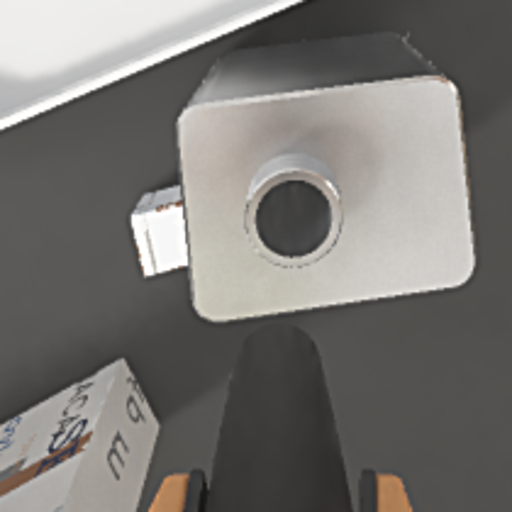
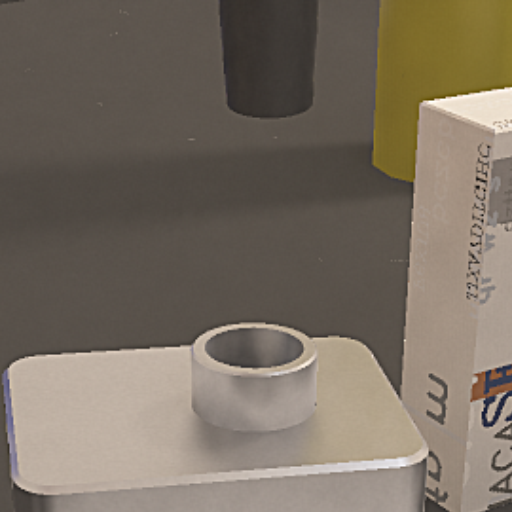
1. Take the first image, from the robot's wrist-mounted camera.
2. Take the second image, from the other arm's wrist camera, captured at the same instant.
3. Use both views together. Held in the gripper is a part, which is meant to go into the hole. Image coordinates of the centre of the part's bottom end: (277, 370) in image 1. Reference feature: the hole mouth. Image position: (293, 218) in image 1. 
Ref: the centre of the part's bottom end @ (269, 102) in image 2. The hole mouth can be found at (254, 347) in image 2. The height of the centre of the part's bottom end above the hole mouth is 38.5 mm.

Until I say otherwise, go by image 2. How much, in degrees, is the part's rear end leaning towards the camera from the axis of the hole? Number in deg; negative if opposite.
6

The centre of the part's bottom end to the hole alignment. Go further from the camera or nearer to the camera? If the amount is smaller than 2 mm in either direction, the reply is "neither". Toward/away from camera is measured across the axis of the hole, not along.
Nearer

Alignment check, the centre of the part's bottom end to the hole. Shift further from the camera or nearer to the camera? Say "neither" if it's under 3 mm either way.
Nearer

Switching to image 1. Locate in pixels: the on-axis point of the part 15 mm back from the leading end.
(277, 437)

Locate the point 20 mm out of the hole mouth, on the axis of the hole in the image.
(293, 267)

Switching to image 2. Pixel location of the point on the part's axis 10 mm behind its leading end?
(269, 37)

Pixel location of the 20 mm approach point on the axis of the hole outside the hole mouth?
(255, 230)

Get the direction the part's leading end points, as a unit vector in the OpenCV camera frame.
[0.00, 0.81, 0.59]

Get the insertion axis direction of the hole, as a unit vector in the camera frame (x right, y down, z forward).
[-0.02, 0.86, 0.50]

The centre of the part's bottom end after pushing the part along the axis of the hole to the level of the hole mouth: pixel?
(266, 332)

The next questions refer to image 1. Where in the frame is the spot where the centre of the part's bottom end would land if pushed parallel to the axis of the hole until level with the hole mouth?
(282, 247)

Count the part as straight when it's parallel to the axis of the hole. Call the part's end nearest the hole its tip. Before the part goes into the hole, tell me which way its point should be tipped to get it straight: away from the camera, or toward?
Toward

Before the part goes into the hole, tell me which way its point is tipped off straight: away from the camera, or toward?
Away
